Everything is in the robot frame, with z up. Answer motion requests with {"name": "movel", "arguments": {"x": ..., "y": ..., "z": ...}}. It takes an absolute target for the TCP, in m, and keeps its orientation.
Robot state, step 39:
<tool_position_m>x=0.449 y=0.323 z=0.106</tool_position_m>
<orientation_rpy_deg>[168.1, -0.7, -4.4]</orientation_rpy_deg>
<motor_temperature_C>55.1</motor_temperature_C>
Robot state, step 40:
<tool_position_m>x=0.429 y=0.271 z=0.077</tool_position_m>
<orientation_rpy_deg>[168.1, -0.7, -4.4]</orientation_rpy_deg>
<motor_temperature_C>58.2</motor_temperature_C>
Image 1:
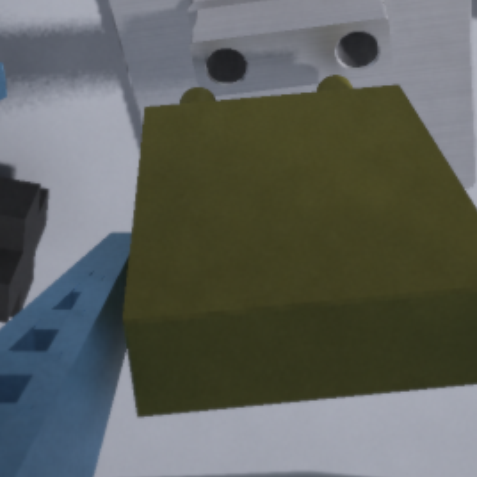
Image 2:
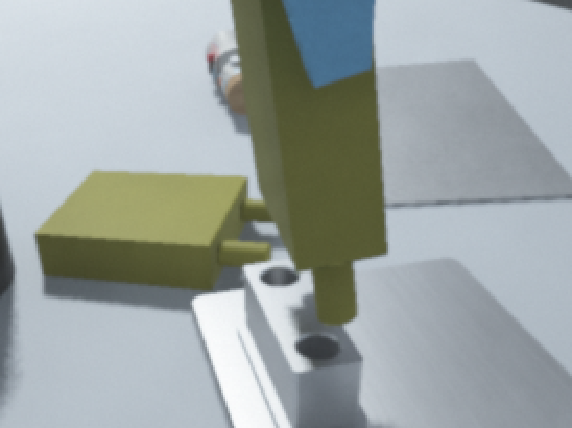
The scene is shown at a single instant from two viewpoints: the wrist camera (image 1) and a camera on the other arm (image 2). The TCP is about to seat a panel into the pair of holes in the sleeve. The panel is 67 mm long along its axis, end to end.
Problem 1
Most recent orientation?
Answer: [168.1, -0.7, -4.4]
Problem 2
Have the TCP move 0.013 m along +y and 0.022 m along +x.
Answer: {"name": "movel", "arguments": {"x": 0.451, "y": 0.284, "z": 0.077}}
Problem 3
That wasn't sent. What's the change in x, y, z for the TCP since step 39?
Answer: x=-0.020 y=-0.052 z=-0.029
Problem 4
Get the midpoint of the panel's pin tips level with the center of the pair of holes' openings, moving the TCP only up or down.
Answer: {"name": "movel", "arguments": {"x": 0.429, "y": 0.271, "z": 0.069}}
